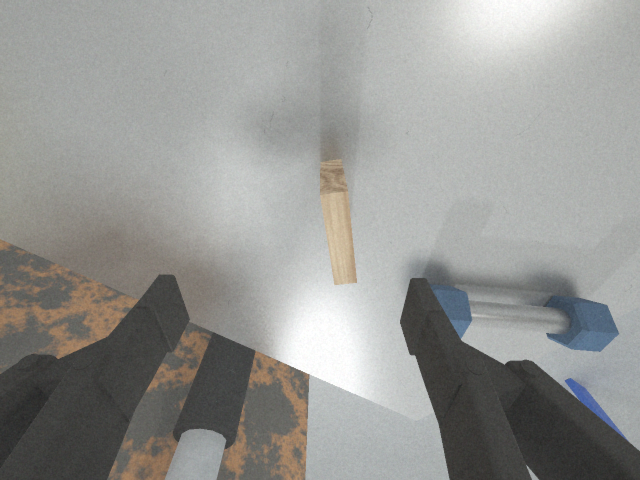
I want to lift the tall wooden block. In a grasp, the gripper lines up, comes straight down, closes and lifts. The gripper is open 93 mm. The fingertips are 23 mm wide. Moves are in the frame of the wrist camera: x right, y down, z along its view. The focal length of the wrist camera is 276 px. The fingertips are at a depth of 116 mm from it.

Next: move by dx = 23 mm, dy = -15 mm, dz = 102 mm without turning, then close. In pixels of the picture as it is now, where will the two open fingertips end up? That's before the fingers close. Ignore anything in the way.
(276, 251) and (394, 253)

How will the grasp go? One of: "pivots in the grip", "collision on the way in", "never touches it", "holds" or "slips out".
holds
